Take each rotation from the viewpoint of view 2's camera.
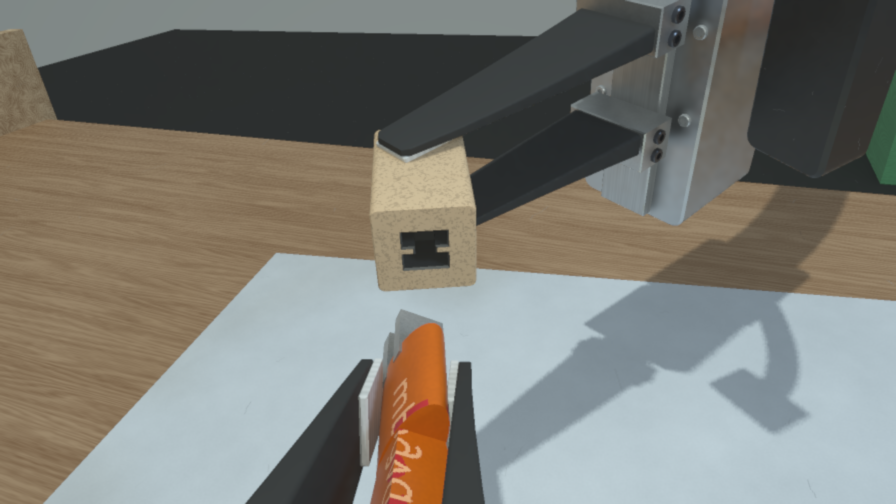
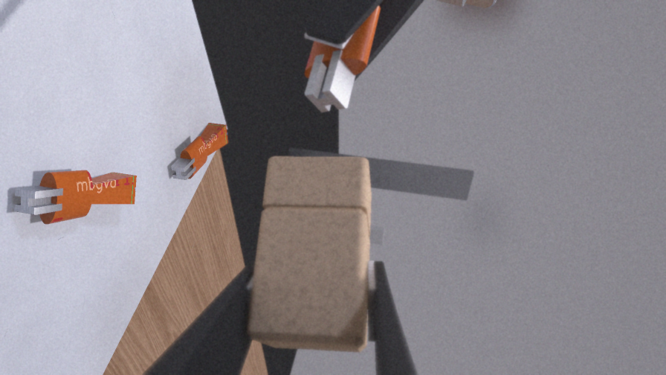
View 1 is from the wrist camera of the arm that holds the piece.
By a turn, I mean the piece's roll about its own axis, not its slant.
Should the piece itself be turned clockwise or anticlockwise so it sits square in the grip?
Clockwise
